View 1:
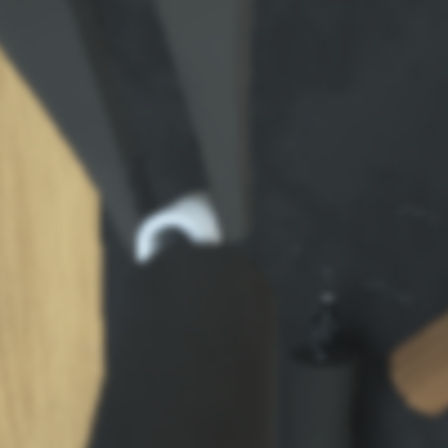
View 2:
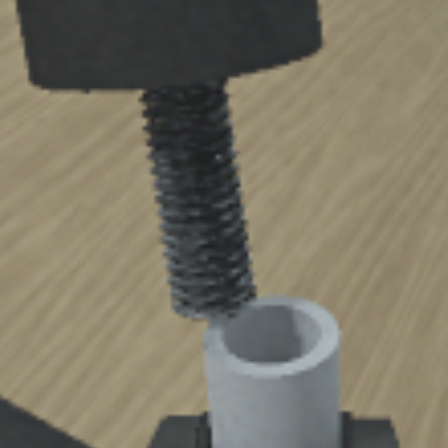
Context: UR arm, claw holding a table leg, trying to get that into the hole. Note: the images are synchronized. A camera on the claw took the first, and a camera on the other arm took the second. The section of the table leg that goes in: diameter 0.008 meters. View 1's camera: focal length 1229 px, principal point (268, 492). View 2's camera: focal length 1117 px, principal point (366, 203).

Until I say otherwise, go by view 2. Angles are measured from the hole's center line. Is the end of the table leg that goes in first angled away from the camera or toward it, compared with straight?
toward

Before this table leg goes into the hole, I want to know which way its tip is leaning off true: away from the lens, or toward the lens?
Toward the lens

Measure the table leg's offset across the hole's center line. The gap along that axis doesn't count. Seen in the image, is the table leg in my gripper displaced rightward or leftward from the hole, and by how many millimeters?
Leftward, 5 mm

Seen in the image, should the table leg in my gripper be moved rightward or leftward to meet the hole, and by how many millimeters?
Rightward, 5 mm

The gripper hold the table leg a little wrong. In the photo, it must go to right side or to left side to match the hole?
Right side

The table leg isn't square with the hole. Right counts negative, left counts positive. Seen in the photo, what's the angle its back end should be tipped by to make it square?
-4°

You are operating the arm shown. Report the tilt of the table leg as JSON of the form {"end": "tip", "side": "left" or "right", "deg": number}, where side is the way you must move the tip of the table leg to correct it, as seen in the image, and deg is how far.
{"end": "tip", "side": "left", "deg": 4}

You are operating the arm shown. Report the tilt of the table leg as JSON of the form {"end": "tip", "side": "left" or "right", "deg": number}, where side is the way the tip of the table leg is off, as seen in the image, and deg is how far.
{"end": "tip", "side": "right", "deg": 4}

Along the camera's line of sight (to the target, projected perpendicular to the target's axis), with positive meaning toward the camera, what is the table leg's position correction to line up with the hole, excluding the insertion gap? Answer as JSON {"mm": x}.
{"mm": 4}

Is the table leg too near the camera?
No
